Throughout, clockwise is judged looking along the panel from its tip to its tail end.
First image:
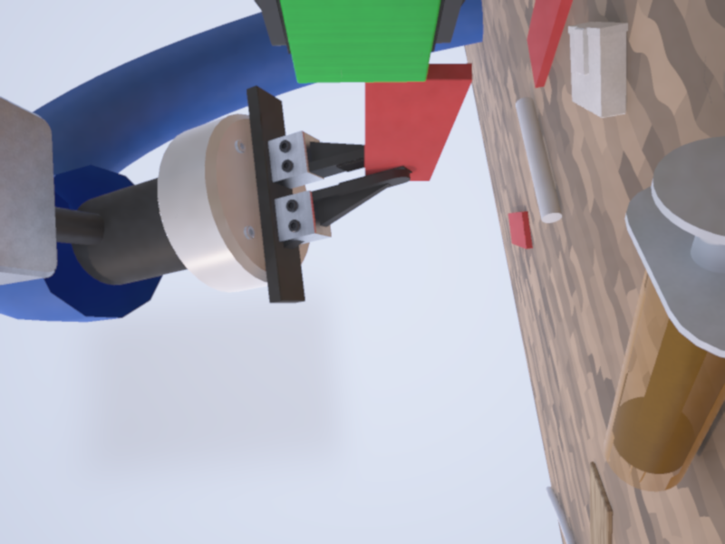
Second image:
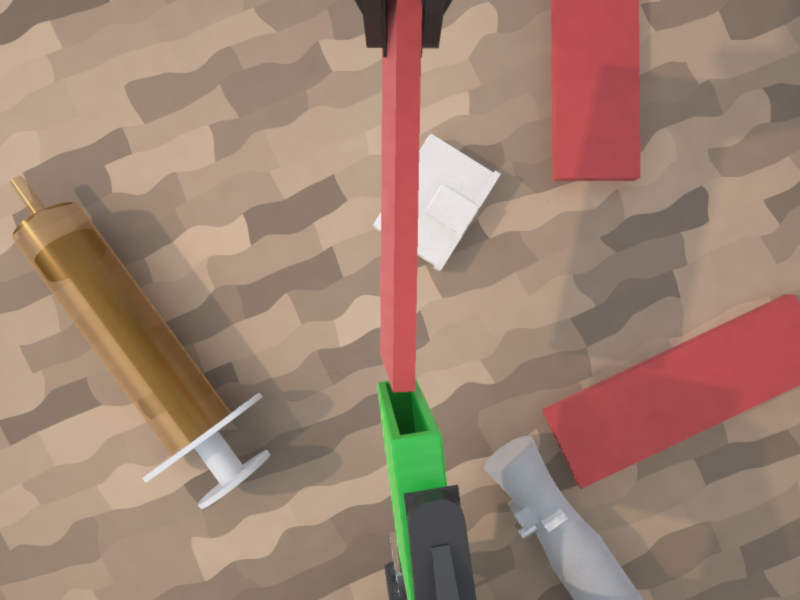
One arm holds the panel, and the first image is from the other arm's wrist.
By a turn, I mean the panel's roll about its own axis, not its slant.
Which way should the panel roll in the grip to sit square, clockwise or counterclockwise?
Counterclockwise
